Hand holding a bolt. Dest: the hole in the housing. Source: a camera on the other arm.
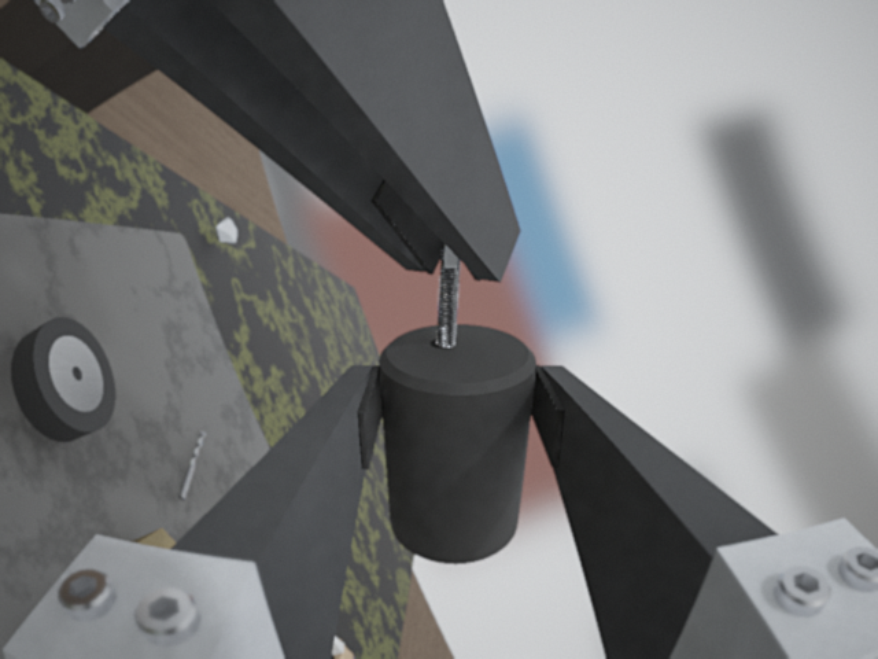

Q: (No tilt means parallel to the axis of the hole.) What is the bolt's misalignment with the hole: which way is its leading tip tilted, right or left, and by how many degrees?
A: Left, 3 degrees
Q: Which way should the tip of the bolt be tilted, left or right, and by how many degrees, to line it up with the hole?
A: Right, 3 degrees
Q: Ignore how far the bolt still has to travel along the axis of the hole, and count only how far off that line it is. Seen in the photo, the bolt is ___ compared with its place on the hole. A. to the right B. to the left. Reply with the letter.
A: A
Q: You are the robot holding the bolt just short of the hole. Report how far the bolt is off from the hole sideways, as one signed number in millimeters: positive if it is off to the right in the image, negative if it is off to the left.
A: +1 mm
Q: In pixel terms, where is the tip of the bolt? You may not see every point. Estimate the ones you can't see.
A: (445, 344)
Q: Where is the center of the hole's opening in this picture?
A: (441, 343)
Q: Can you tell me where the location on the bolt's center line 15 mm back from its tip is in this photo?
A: (448, 287)
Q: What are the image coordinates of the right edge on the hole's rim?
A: (453, 343)
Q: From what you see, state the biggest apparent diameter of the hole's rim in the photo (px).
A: 24
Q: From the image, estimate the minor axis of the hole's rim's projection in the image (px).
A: 10
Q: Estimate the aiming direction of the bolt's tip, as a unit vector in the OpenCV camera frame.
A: [-0.05, 0.91, 0.41]
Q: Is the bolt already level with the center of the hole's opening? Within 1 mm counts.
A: yes
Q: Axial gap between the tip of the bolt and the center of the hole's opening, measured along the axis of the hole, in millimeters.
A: 0 mm
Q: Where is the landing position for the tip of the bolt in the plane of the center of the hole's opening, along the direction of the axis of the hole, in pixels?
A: (445, 345)
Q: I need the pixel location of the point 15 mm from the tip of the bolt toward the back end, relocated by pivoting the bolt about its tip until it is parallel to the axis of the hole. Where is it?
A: (445, 286)
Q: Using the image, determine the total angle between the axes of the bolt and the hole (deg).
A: 4
